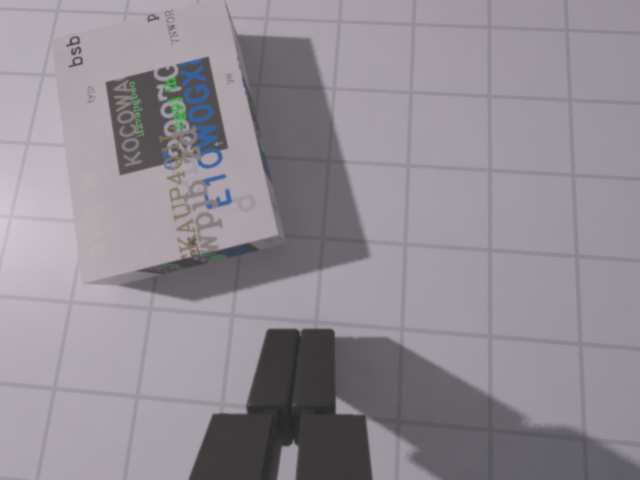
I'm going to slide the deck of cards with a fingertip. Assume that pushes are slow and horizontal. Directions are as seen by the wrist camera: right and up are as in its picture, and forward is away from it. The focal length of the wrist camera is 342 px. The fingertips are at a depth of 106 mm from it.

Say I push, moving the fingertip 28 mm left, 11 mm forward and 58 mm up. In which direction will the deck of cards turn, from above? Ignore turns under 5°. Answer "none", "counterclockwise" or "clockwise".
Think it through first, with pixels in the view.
The push goes from (301, 346) to (222, 168).
In the view, it goes mostly up.
The center of mass is at (169, 142). Projected to the push's height, it's at (172, 145).
The push's line passes right of the center of mass.
Pushing up, right of the center of mass, turns it counterclockwise.
Answer: counterclockwise
